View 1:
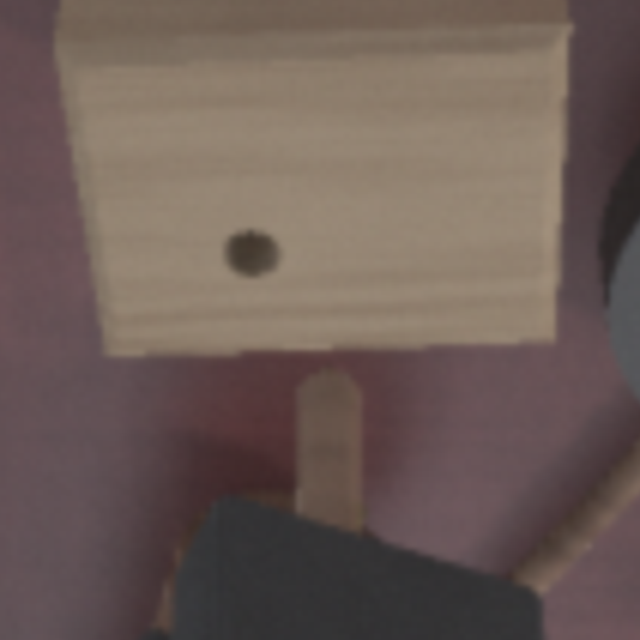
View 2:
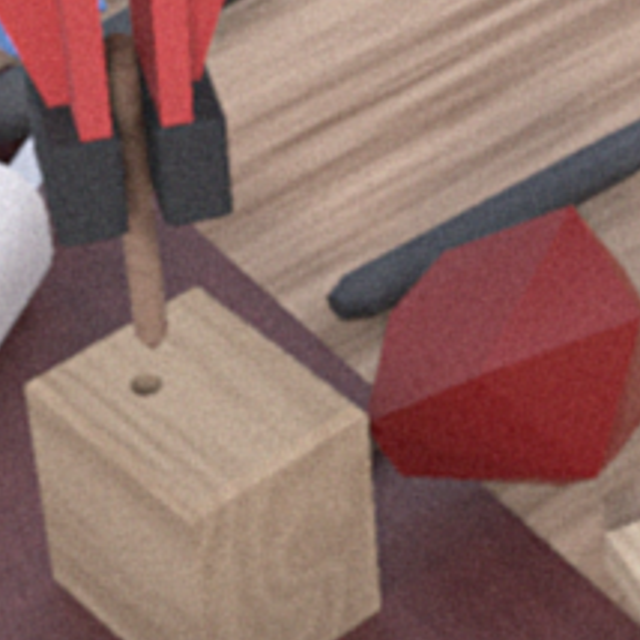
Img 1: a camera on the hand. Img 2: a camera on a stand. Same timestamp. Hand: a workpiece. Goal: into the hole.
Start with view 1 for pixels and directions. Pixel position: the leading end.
x=328, y=370

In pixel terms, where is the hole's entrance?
x=251, y=254

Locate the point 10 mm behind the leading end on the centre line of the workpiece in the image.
x=328, y=467

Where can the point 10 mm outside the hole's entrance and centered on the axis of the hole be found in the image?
x=247, y=341

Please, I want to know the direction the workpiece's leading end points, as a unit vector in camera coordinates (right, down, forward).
[0.00, -0.73, 0.68]

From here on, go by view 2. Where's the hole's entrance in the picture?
x=146, y=384

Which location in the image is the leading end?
x=153, y=347

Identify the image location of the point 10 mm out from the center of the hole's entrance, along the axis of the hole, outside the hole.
x=139, y=326

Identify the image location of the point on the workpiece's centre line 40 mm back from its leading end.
x=123, y=93

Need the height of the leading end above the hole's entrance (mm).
11 mm

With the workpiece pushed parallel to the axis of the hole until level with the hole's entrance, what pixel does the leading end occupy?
x=161, y=413

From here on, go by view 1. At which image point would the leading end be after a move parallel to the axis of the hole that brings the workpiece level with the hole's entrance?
x=329, y=271

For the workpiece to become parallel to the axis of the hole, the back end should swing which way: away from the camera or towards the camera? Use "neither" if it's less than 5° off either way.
neither

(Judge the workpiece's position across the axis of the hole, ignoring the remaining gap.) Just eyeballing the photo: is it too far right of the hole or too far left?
It's too far right.

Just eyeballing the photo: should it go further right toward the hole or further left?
It should go further left.

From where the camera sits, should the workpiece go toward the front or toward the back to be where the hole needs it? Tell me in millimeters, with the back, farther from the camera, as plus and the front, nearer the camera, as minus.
-1 mm

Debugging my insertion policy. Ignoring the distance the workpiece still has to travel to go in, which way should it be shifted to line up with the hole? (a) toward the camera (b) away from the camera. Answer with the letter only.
a
